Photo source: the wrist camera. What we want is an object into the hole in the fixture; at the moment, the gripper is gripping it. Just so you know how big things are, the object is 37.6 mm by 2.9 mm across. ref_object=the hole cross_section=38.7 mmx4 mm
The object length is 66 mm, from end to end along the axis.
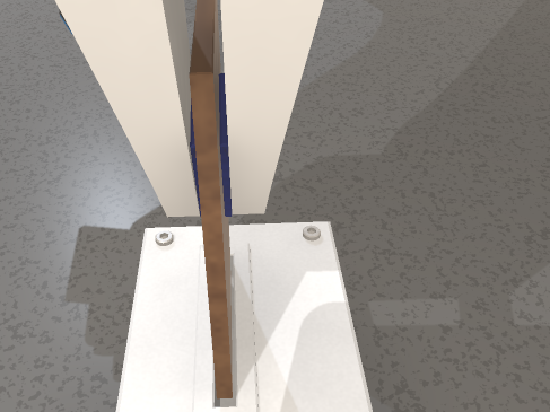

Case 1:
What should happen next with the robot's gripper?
It's lined up and straight, so guide it straight in.
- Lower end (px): [224, 316]
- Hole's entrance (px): [224, 320]
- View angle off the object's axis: 40°
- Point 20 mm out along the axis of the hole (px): [220, 250]
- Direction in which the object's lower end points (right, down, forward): [0.02, 0.83, 0.55]
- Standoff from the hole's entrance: 1.1 mm
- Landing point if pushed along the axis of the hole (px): [224, 320]
